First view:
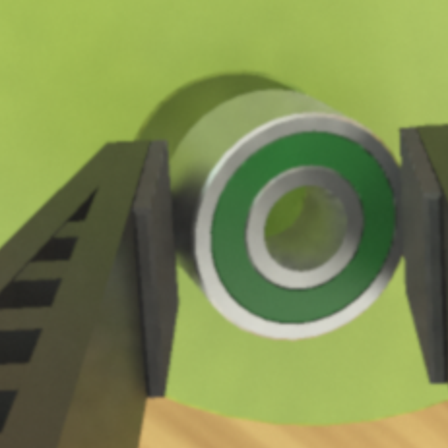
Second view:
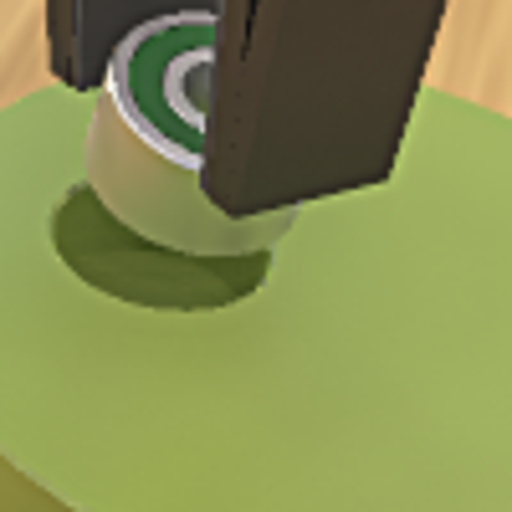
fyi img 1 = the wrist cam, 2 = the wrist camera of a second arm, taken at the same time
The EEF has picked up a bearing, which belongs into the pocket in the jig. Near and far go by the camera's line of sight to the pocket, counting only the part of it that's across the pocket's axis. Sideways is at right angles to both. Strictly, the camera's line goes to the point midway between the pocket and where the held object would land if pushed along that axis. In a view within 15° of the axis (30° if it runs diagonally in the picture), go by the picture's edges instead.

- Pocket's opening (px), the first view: [236, 176]
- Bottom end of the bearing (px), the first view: [266, 196]
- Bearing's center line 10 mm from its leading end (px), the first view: [304, 227]
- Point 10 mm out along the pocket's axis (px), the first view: [250, 207]
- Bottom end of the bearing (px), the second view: [193, 171]
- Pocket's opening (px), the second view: [162, 236]
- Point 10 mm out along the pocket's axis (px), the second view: [180, 154]
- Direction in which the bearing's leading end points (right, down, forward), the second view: [-0.18, 0.55, 0.82]
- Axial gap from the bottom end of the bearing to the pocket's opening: 9 mm
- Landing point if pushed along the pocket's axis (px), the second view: [176, 245]
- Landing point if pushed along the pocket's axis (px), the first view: [252, 169]

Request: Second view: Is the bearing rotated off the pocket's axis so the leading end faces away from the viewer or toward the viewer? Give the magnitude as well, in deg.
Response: Away, 8.4°

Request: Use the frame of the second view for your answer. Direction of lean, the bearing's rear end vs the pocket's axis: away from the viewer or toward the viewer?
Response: Toward

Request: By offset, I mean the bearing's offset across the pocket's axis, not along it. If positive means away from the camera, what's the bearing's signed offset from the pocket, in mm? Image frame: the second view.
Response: -1 mm

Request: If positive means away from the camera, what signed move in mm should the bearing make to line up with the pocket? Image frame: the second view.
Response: +1 mm

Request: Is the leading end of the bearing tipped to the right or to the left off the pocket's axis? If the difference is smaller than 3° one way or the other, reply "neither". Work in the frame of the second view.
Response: Left

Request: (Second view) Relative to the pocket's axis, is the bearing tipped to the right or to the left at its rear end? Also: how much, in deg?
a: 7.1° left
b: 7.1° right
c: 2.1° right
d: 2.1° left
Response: b
